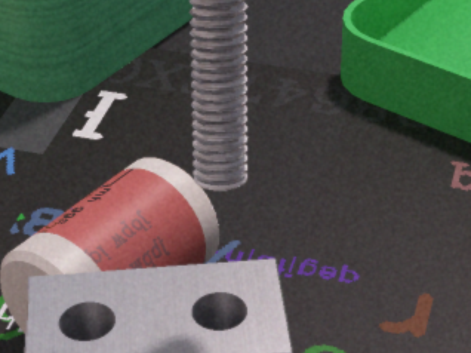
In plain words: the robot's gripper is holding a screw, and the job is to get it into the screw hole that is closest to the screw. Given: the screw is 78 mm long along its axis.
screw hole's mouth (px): (219, 311)
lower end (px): (220, 180)
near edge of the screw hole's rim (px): (220, 330)
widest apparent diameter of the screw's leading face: 53 px
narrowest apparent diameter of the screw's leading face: 21 px
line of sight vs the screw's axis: 66 degrees
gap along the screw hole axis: 36 mm
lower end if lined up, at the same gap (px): (216, 189)
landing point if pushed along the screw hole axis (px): (223, 301)
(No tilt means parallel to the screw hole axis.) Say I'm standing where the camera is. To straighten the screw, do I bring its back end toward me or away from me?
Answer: Toward
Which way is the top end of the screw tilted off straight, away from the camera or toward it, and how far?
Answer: Away from the camera, 14 degrees
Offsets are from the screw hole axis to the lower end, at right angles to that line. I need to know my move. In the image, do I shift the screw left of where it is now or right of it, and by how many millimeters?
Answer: Left of it, 1 mm
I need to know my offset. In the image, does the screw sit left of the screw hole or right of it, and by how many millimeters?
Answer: Right of it, 1 mm
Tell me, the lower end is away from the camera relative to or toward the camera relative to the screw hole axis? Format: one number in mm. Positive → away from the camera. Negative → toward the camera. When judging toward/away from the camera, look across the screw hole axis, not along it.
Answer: 3
